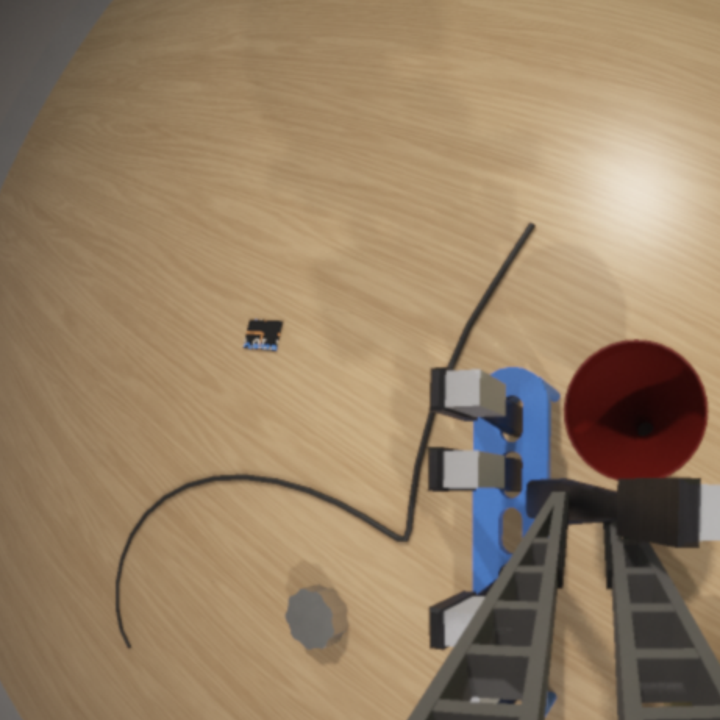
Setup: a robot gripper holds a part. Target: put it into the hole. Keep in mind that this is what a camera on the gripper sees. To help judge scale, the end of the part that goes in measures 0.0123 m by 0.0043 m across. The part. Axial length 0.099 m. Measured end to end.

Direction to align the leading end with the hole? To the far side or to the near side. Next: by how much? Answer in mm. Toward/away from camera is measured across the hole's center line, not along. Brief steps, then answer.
Leading end at (529, 498), hole at (510, 531)
Gap along the axis ≈ 15.4 mm
Pushed straight in, it lands at (541, 497)
Its miss has a component of 36.3 px to the near side
Scale that way ≈ 2.73 px/mm
Offset = 36.3 / 2.73 = 13.3 mm
Final answer: 13.3 mm to the far side

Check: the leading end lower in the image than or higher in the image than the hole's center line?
Higher

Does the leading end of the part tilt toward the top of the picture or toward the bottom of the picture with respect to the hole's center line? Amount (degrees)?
5° up

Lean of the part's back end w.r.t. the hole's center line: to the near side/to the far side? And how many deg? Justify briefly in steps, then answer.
Leading end at (529, 498)
50 mm back along its center line: (583, 503)
If it were straight, that would be at (474, 502)
The difference has a component of 99.8 px to the near side
At about 4.1 px/mm, that's 99.8 / 4.1 = 24.3 mm
Its back end leans asin(24.3 / 50) = 29° that way, so its leading end points to the far side
Final answer: 29° to the near side
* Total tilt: 30°
